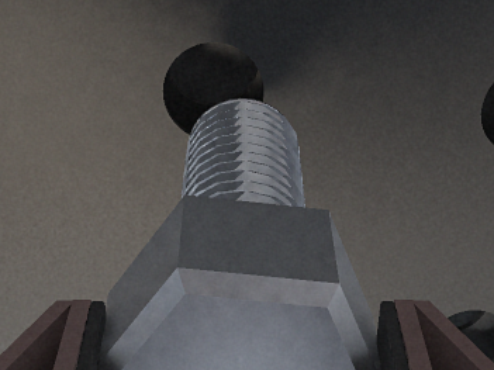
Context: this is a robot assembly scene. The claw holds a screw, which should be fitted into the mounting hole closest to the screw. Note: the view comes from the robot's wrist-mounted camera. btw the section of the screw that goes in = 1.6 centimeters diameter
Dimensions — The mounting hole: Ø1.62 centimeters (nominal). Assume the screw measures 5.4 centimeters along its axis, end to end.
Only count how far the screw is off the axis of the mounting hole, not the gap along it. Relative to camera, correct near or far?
Far

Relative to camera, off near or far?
Near

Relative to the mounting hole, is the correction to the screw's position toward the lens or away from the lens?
Away from the lens

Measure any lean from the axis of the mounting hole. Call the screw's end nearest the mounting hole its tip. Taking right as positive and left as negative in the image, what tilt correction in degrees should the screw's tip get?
-2.1°

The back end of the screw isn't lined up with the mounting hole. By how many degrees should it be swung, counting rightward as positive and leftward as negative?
+2.1°

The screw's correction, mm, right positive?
-3.9 mm

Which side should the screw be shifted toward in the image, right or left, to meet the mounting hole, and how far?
Left, 3.9 mm
